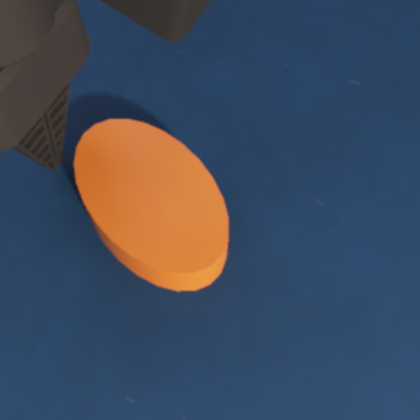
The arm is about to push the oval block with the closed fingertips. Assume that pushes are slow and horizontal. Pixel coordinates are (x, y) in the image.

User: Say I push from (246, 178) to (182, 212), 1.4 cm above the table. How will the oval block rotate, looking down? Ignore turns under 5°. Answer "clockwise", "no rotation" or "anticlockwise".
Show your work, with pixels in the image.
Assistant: In the image, it goes mostly left.
The center of mass is at (151, 202).
The push's line passes below the center of mass.
Pushing left, below the center of mass, turns it clockwise.
Answer: clockwise
